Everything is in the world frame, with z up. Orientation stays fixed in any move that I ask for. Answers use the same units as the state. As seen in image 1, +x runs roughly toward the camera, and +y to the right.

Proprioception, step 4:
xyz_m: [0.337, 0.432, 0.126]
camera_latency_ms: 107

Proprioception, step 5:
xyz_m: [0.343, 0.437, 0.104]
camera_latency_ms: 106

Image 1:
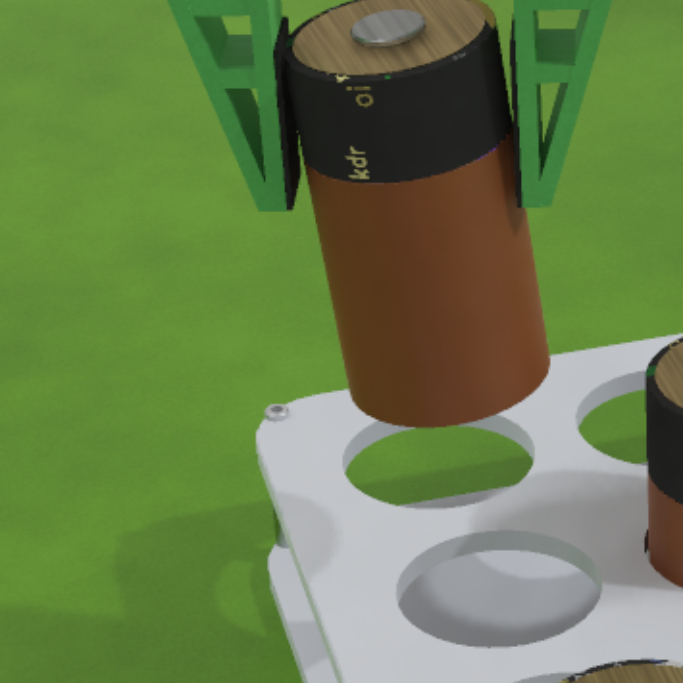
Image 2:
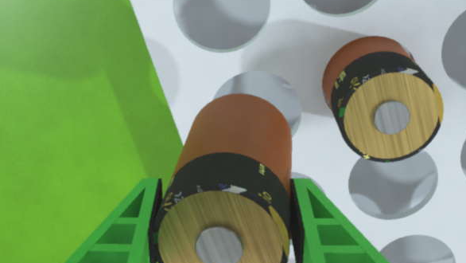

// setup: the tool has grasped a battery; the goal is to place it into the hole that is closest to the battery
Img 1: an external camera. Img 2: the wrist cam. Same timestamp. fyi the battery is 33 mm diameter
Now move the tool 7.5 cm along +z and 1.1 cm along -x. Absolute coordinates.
[0.332, 0.437, 0.179]
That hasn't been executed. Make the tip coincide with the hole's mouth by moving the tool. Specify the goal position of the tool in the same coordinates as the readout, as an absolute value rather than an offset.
[0.350, 0.443, 0.066]
